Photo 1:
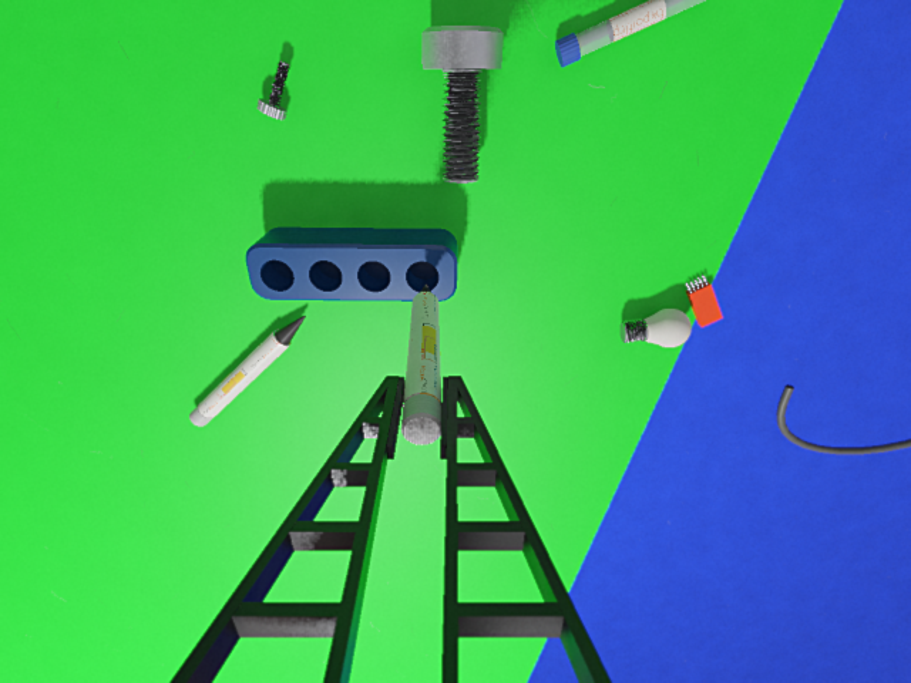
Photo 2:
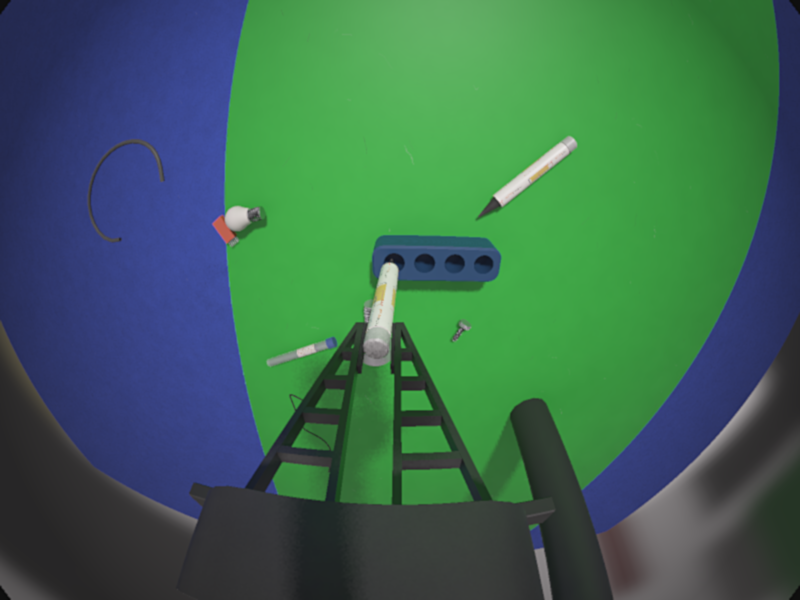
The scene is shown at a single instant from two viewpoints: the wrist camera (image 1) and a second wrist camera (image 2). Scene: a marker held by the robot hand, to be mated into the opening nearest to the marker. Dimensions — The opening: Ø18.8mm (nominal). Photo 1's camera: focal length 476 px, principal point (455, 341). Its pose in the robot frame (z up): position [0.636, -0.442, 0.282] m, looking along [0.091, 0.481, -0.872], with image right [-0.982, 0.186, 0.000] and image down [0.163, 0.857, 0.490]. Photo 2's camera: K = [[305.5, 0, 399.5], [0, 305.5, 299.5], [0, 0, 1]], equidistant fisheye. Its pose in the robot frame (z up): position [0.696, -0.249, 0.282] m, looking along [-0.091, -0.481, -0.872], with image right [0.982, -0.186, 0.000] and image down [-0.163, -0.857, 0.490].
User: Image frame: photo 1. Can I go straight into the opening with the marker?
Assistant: Not yet. Swing the marker's tail end 2 degrees left, pivoting on its leading end. Shift the marker 2.7 mm left and 3.6 mm towards the camera. Then guide it straight in.
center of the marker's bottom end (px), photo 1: (426, 285)
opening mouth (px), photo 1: (422, 277)
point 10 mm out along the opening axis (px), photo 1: (421, 284)
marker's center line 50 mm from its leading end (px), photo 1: (424, 327)
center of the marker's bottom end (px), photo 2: (391, 259)
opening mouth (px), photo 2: (394, 263)
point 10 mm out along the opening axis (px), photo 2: (393, 267)
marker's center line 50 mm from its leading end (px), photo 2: (387, 285)
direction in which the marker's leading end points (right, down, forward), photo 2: [0.04, -0.49, 0.87]
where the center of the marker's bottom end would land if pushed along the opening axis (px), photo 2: (391, 258)
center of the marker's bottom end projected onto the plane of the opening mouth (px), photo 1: (426, 283)
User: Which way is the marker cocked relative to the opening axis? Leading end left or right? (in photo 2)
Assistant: right
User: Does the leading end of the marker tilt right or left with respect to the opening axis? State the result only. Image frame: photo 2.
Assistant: right
